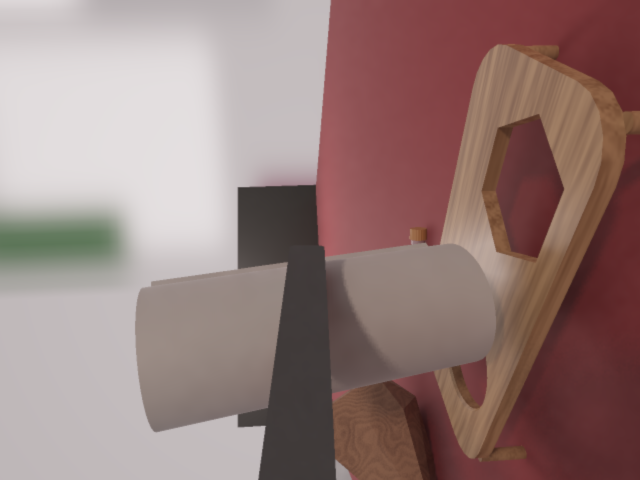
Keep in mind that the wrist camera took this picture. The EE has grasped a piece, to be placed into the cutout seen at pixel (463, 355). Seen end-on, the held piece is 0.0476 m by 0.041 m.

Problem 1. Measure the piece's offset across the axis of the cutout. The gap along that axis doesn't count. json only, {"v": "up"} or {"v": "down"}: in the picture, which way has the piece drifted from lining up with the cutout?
{"v": "up"}
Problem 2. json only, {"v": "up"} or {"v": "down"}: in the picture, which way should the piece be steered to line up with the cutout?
{"v": "down"}
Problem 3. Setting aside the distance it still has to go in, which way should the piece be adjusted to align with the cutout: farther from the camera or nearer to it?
Farther
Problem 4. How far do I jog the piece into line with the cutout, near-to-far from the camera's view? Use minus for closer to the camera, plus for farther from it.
+34.1 mm
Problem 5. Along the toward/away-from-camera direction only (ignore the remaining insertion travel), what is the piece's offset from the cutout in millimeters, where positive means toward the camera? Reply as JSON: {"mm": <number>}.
{"mm": 34.1}
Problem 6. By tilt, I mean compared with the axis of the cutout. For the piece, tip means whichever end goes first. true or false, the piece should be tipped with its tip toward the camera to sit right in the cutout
true
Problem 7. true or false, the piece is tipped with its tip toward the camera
false
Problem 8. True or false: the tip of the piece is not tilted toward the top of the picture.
False
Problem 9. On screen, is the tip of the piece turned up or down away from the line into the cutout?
up
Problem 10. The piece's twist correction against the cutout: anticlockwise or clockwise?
The twist correction is anticlockwise.
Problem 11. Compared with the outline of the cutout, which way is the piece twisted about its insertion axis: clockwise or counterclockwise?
It's twisted clockwise.
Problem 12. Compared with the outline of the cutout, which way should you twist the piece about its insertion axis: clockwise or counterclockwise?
Twist it counterclockwise.
